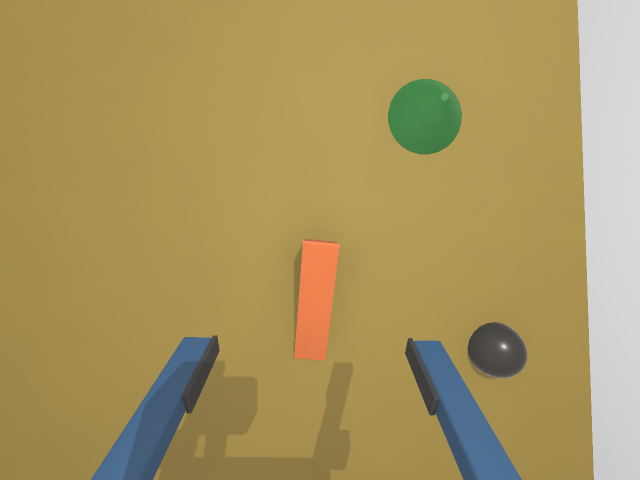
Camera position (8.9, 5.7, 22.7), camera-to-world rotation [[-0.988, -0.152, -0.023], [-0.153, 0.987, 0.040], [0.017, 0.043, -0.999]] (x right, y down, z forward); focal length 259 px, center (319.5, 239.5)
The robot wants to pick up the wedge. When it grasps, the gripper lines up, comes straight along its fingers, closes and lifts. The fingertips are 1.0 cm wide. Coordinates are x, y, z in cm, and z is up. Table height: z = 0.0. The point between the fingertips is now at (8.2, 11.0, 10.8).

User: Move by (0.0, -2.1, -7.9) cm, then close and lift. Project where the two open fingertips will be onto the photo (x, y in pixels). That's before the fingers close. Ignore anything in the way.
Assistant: (261, 271) and (375, 273)

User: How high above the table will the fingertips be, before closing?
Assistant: 2.9 cm

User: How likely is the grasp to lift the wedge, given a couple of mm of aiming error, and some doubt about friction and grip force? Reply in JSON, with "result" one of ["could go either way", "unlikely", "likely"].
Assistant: {"result": "could go either way"}

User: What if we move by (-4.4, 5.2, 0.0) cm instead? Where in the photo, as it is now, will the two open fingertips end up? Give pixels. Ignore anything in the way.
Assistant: (296, 461) and (477, 462)

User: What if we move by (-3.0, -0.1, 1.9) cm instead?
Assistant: (275, 373) and (495, 375)

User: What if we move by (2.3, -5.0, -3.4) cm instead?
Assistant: (212, 229) and (362, 232)

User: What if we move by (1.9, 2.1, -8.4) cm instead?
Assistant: (230, 318) and (341, 319)

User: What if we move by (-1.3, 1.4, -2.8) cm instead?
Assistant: (255, 348) and (406, 350)

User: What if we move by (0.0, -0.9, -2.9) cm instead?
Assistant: (239, 304) and (391, 307)

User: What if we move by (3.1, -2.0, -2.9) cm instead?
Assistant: (188, 279) and (342, 282)

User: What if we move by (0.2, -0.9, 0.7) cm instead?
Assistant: (212, 328) and (411, 331)
